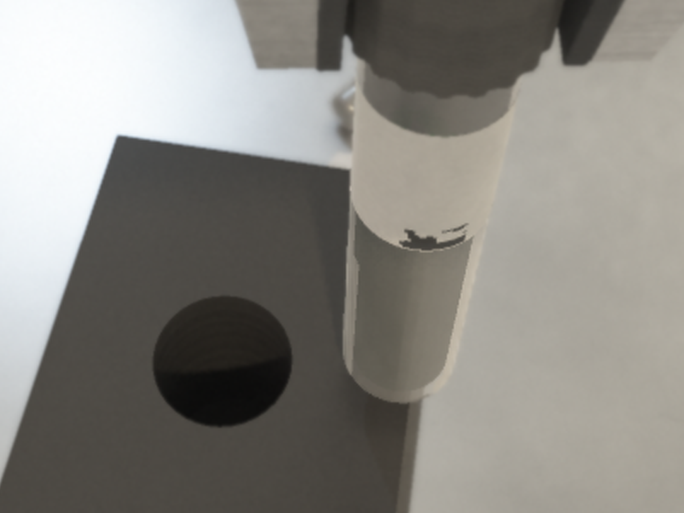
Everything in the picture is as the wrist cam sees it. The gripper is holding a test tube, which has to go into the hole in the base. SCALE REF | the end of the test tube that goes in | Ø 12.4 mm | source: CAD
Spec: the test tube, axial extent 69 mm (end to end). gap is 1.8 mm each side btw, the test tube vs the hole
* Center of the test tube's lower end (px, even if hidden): (398, 352)
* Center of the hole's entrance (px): (222, 359)
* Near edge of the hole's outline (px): (217, 427)
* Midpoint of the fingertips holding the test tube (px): (447, 25)
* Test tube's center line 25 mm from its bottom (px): (414, 238)
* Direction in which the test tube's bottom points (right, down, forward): [0.03, 0.62, 0.79]
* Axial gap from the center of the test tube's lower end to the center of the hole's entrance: 4.4 mm
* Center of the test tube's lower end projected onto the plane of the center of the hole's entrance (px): (395, 368)
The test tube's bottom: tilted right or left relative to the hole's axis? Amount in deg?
1 deg right
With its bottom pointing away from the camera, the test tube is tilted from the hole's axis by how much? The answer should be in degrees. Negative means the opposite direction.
0
